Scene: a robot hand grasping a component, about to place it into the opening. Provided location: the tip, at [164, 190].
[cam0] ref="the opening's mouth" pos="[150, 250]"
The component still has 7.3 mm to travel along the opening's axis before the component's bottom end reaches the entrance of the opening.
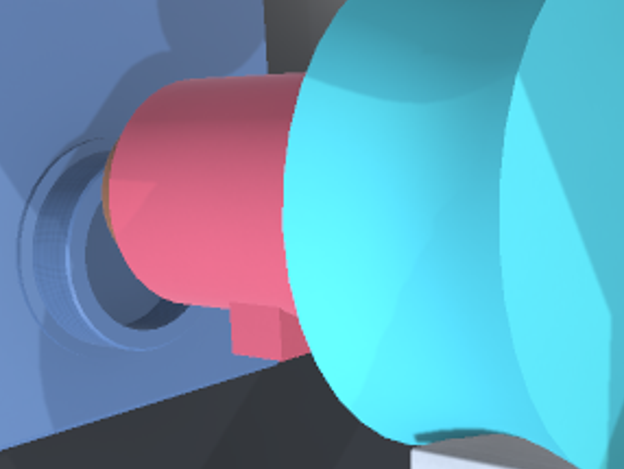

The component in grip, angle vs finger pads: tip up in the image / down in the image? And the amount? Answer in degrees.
0 deg
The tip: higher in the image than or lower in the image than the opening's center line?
higher
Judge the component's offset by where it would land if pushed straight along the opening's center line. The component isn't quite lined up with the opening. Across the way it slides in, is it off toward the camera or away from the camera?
toward
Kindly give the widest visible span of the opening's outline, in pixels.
160 px
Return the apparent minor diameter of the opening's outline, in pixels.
123 px
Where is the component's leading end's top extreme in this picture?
[169, 113]
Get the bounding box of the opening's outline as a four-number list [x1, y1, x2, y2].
[85, 170, 209, 330]
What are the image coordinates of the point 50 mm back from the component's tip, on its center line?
[441, 199]
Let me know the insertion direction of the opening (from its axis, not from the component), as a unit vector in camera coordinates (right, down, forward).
[-0.78, -0.01, 0.63]
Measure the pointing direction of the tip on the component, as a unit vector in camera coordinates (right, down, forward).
[-0.78, -0.01, 0.63]
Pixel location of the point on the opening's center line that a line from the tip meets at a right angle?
[182, 252]
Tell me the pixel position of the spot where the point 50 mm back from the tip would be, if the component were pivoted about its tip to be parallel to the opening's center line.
[441, 199]
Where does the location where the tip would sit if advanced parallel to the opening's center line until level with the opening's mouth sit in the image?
[132, 189]
